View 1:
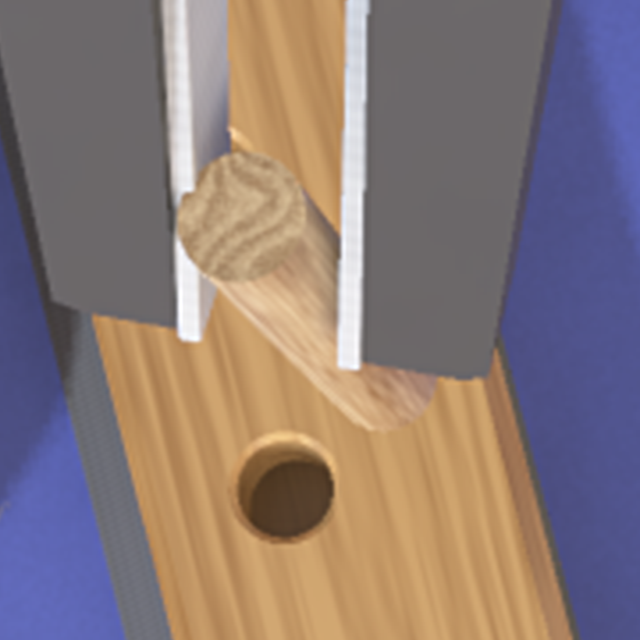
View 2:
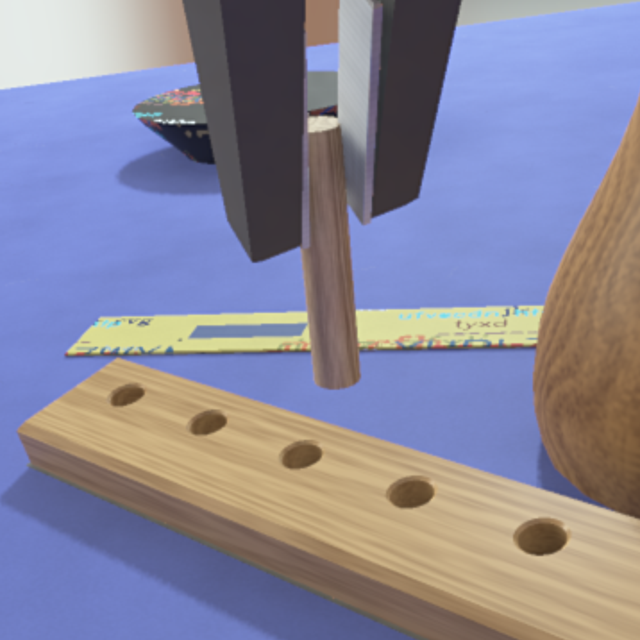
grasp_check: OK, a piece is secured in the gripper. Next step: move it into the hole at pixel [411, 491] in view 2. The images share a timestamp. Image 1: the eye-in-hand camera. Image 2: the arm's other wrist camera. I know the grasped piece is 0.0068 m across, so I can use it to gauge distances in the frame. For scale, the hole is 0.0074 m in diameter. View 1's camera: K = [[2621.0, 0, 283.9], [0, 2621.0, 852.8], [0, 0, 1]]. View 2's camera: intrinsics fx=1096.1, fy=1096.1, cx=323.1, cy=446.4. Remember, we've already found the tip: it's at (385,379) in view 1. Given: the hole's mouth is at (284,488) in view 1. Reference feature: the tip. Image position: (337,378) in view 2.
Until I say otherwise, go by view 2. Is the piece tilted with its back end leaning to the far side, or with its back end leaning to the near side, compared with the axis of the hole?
Far side
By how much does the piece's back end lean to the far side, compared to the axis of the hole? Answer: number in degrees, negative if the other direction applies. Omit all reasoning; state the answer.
3
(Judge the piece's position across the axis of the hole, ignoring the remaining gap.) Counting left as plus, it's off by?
7.1 mm
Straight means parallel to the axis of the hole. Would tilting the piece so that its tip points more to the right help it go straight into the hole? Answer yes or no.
yes
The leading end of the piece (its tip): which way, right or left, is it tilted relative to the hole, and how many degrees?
Left, 7°
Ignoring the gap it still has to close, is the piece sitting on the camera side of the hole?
Yes
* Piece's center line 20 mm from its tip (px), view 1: (314,299)
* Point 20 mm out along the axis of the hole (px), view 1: (253,439)
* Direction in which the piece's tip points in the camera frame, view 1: [0.24, 0.05, 0.97]
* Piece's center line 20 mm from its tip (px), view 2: (325,246)
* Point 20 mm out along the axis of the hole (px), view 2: (389,389)
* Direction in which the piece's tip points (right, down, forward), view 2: [0.09, 0.84, 0.53]
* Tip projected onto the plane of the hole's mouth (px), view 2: (373,526)
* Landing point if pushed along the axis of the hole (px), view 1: (410,456)
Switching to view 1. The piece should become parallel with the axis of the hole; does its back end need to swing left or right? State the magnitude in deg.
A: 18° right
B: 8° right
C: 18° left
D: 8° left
B
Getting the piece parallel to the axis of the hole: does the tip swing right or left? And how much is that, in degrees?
8° left
